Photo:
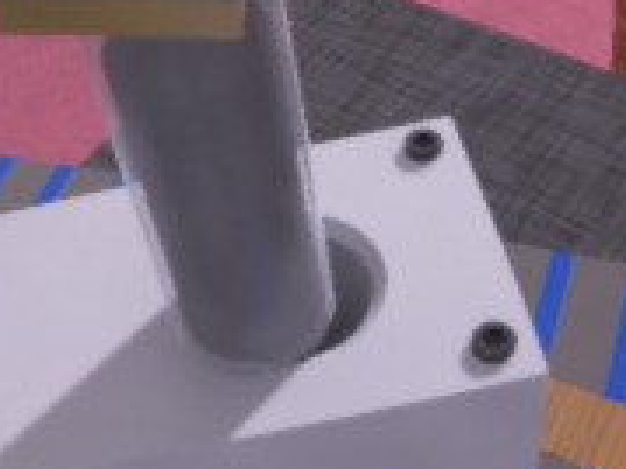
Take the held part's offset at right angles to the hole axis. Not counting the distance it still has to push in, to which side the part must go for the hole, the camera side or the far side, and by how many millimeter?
To the far side, 3 mm.
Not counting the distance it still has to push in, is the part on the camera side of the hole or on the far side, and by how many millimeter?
On the camera side, 3 mm.
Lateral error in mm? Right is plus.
-5 mm
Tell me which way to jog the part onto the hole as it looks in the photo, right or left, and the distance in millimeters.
Right, 5 millimeters
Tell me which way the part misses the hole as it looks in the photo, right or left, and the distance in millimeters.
Left, 5 millimeters
